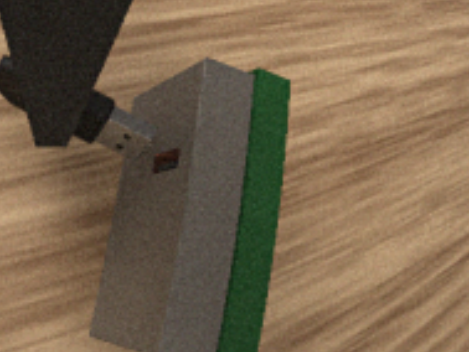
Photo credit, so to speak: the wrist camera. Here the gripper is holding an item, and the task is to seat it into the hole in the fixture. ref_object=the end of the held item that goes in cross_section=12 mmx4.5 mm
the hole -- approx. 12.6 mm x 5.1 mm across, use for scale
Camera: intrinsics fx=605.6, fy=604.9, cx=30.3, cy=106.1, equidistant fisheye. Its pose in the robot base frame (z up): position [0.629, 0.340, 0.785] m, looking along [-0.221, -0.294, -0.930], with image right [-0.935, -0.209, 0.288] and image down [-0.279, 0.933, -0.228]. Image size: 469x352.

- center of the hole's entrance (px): [166, 161]
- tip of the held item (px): [146, 145]
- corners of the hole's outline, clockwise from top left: [155, 155], [180, 146], [177, 167], [152, 174]
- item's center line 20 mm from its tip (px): [74, 108]
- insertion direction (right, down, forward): [0.93, 0.28, 0.22]
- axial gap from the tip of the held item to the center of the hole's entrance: 2.8 mm
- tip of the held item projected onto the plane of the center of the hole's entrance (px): [155, 147]
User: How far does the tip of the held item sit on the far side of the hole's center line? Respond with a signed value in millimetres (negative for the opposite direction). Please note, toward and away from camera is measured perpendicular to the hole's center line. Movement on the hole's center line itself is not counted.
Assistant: 7.6
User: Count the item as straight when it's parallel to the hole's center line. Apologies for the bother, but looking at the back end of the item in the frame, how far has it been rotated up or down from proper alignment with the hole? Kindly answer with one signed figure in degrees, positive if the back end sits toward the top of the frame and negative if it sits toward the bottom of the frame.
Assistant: +11°
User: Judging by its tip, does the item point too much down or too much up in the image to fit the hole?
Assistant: down
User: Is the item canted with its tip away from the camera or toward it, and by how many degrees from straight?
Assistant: Tip toward the camera, 15°
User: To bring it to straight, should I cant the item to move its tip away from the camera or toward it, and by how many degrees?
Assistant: Tip away from the camera, 15°
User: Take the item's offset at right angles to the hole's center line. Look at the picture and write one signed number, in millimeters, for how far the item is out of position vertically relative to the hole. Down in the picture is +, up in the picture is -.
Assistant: -2.4 mm
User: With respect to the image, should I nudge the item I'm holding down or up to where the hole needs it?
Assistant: down
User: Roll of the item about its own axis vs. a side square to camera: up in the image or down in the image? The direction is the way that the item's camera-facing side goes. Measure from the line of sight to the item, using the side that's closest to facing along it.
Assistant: up
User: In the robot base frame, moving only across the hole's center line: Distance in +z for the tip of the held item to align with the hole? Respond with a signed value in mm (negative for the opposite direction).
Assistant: 6.6
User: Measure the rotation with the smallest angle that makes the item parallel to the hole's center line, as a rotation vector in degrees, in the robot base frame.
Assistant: [0, -12, 15]
